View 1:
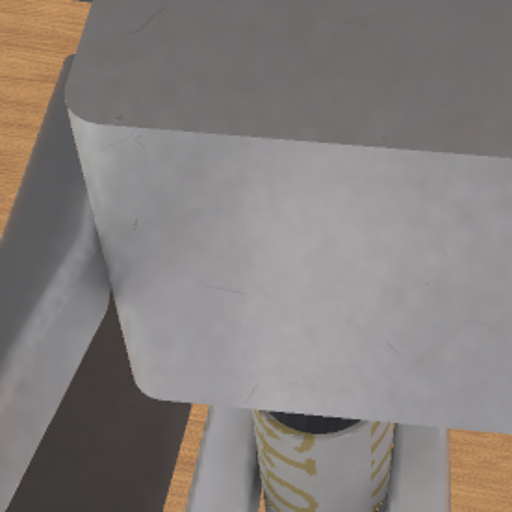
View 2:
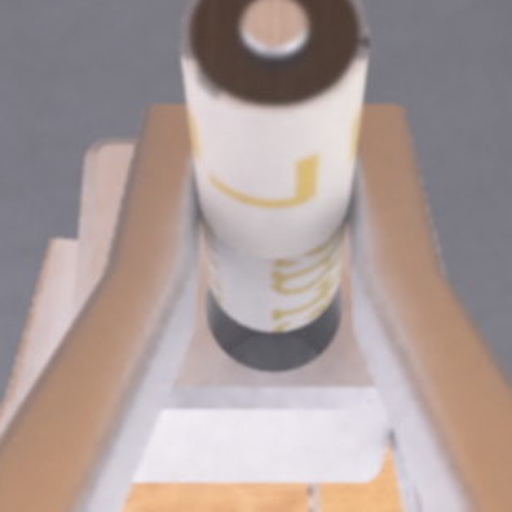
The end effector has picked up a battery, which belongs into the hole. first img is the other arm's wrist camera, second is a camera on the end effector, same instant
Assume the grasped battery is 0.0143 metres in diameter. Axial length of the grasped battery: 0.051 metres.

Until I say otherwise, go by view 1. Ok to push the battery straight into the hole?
Yes. It's lined up and straight, so push it straight in.
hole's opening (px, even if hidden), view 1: (317, 309)
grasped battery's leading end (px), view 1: (320, 373)
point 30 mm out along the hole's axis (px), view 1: (325, 457)
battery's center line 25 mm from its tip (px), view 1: (327, 485)
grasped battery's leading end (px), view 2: (274, 269)
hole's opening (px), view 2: (274, 305)
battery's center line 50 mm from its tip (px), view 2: (274, 31)
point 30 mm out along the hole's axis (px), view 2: (274, 201)
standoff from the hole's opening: 11.6 mm
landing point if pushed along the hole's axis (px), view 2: (274, 305)
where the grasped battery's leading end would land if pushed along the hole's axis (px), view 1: (316, 310)
